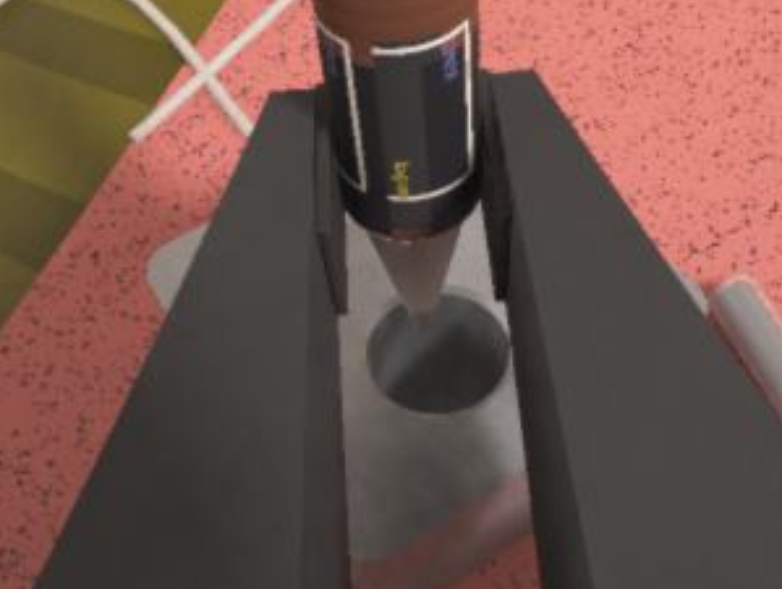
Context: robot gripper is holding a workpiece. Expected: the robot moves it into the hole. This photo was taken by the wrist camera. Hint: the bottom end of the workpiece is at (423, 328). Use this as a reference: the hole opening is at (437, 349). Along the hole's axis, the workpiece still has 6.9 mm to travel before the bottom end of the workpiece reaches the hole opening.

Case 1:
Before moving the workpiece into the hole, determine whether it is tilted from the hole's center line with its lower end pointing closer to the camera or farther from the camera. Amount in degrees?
Closer, 6 degrees

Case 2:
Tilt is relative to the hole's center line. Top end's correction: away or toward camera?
toward

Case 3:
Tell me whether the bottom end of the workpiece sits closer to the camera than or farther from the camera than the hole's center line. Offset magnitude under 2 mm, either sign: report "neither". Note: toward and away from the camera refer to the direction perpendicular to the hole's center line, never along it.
neither

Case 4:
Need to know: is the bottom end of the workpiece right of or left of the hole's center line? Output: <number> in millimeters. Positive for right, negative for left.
-2

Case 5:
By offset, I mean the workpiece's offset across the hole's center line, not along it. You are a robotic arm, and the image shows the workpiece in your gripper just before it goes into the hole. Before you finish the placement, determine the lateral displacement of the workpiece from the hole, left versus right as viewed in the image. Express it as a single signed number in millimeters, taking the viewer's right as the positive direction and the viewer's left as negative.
-2 mm

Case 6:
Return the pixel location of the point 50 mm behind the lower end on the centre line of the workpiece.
(399, 41)

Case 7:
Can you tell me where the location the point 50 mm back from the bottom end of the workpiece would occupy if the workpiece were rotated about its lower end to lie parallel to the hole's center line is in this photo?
(402, 83)

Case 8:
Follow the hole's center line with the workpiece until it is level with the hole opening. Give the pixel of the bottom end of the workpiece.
(424, 349)

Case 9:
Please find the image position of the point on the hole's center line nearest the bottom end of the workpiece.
(436, 328)
